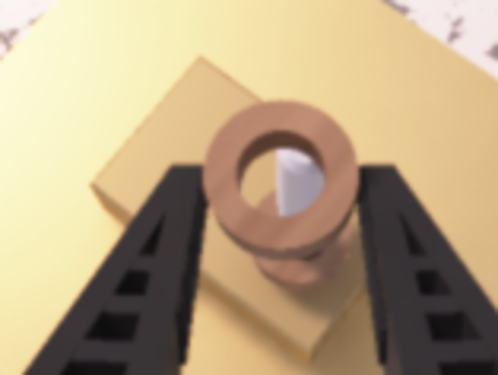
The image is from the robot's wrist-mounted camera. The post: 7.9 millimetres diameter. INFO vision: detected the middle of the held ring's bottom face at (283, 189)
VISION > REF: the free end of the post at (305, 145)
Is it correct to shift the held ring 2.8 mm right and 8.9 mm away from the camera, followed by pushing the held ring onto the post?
No. Swing the held ring's upper end 2° right, pivoting on its lower end. Then make that move, and guide it straight on.
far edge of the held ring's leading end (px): (286, 120)
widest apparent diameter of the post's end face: 36 px
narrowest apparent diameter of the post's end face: 34 px
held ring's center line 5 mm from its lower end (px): (281, 180)
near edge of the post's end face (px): (305, 163)
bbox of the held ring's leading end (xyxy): [210, 120, 356, 261]
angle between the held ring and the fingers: 40°
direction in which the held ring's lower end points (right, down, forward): [0.04, 0.45, 0.89]
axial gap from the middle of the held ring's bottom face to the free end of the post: 8.5 mm
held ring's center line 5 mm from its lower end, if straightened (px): (283, 179)
